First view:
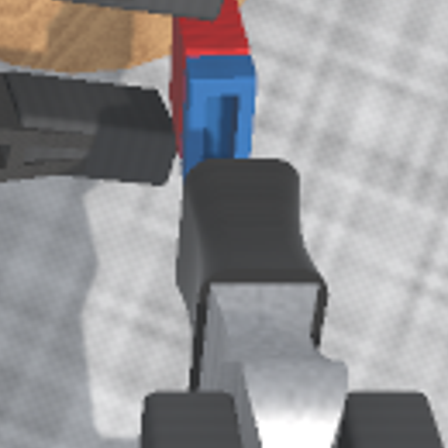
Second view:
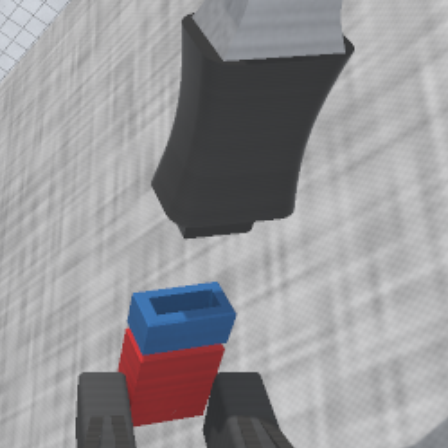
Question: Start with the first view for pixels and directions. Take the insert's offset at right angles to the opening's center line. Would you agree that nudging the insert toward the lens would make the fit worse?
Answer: No
